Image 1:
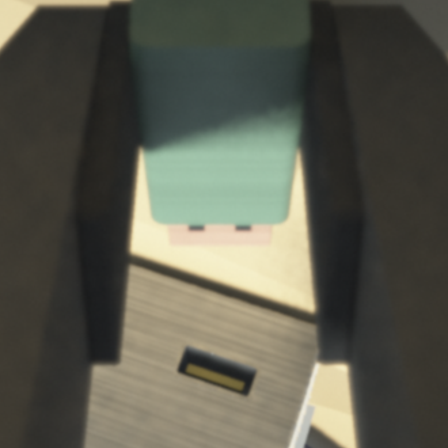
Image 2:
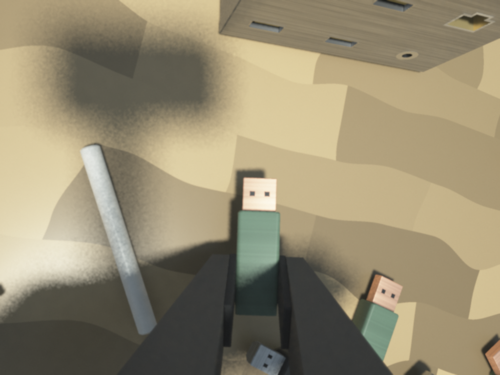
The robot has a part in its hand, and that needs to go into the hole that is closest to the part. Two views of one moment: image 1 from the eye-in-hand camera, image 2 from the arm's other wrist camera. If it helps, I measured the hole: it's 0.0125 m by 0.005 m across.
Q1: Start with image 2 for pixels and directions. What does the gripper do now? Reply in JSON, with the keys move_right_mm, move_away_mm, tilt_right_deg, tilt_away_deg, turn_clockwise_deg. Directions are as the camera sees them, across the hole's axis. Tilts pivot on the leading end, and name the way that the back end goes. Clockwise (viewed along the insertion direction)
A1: {"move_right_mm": 0.1, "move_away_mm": 0.0, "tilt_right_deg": 0, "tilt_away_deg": 1, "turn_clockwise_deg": 19}
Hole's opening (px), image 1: (216, 370)
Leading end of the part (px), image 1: (219, 229)
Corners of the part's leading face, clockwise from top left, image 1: (169, 212), (270, 212), (270, 247), (169, 247)
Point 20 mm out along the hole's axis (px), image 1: (217, 330)
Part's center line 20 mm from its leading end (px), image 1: (219, 153)
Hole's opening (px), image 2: (266, 26)
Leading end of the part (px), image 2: (260, 178)
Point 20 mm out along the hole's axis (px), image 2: (264, 79)
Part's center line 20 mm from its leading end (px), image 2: (258, 233)
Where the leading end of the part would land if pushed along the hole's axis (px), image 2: (266, 26)
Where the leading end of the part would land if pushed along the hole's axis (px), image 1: (217, 370)
